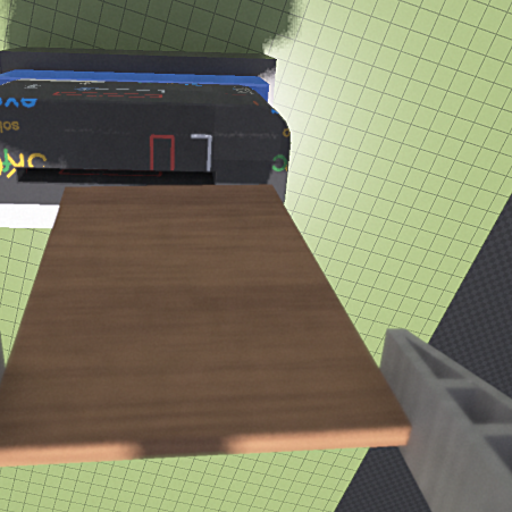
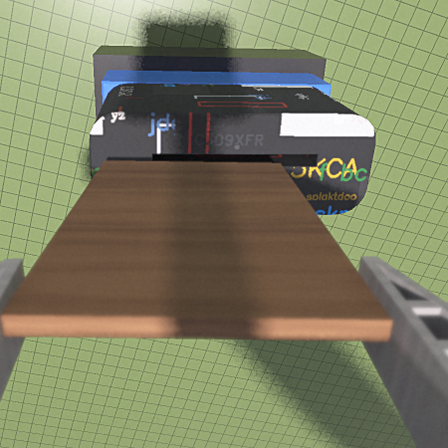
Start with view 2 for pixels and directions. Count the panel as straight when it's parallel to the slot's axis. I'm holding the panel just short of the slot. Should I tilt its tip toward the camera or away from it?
Toward the camera.
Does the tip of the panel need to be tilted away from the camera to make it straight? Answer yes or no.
no
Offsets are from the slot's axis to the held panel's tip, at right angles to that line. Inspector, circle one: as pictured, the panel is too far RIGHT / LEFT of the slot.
Left
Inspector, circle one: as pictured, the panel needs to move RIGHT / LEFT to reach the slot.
Right
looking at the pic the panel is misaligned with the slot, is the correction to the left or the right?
to the right
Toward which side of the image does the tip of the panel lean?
Right
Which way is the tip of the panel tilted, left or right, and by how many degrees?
Right, 2 degrees
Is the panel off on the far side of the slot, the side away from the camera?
No
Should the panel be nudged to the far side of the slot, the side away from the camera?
Yes
